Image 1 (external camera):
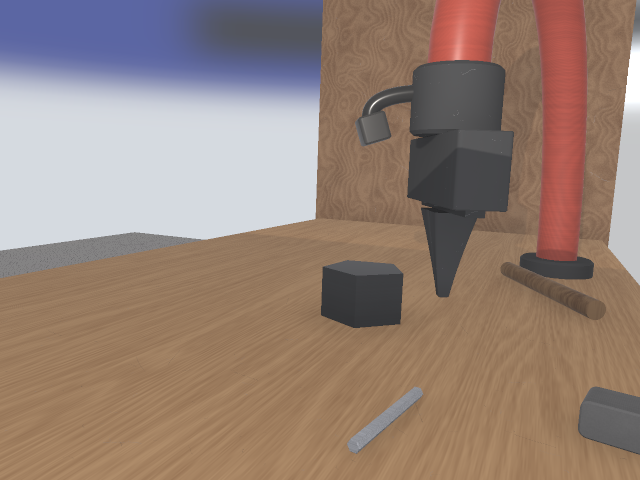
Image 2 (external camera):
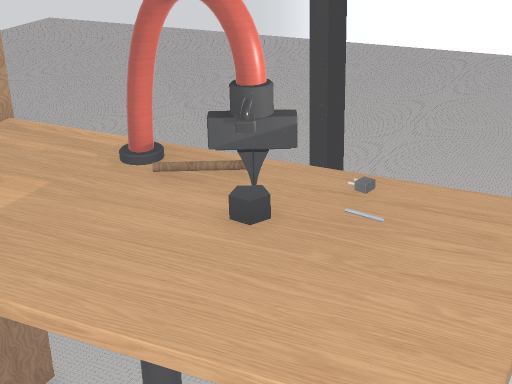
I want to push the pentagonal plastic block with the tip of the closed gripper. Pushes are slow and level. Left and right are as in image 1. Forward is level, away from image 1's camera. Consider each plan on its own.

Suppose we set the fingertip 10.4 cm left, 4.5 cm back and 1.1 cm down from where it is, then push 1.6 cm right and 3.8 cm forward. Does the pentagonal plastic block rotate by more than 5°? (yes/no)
yes

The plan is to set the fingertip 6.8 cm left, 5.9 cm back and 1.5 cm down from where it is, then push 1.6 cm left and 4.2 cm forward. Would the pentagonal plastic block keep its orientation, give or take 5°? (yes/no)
no

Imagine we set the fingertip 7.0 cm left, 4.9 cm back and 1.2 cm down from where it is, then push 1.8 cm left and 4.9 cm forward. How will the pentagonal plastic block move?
It slides, and turns clockwise by about 45° (seen from above).
